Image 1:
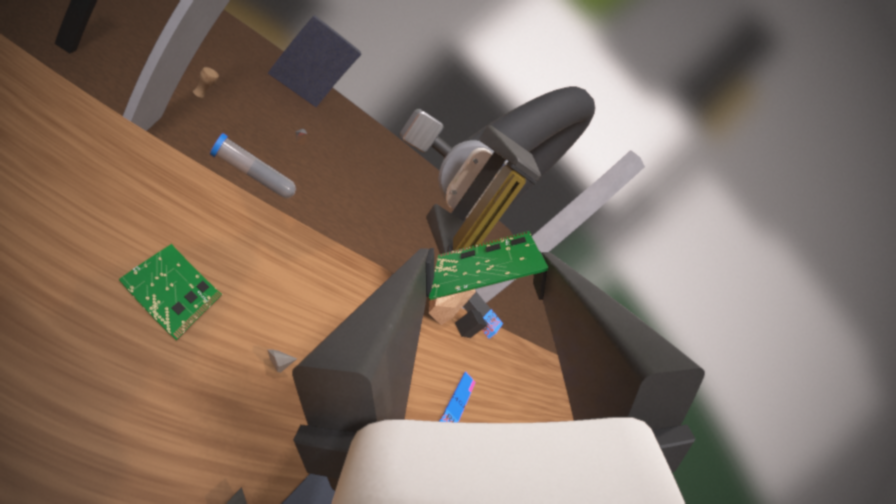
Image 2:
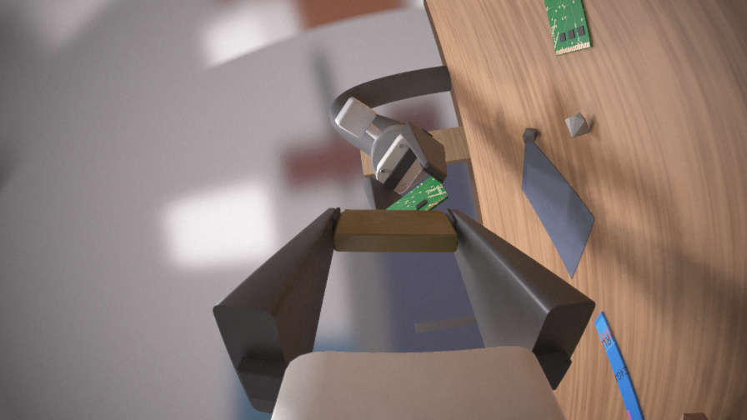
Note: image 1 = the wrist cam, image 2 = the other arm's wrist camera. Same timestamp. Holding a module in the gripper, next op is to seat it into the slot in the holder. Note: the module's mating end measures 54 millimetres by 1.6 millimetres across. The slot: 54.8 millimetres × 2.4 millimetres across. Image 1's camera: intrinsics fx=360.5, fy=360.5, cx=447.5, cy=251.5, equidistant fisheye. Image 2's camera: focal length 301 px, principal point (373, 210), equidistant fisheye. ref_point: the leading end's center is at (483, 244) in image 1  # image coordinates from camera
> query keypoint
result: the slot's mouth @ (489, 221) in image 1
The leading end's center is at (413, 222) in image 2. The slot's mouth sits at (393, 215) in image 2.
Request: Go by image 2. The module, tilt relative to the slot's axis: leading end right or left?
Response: left
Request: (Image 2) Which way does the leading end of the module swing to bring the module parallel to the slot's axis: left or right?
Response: right
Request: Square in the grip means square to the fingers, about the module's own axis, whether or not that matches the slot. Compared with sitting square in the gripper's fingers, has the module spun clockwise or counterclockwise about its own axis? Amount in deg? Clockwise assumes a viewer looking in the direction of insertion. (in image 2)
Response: 17° counterclockwise
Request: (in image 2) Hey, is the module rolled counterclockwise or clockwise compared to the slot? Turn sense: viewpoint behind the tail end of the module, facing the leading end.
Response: clockwise
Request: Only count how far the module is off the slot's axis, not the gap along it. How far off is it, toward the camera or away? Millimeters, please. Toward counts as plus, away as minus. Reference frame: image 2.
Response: -7.5 mm
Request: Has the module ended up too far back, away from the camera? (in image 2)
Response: Yes
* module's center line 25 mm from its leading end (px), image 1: (485, 260)
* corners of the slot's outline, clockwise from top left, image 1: (516, 180), (519, 183), (464, 259), (460, 257)
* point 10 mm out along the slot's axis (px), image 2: (392, 209)
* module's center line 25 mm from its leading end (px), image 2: (410, 207)
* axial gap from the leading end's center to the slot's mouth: 0.0011 m
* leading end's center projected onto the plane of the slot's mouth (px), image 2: (413, 222)
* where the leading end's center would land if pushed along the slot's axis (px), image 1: (483, 243)
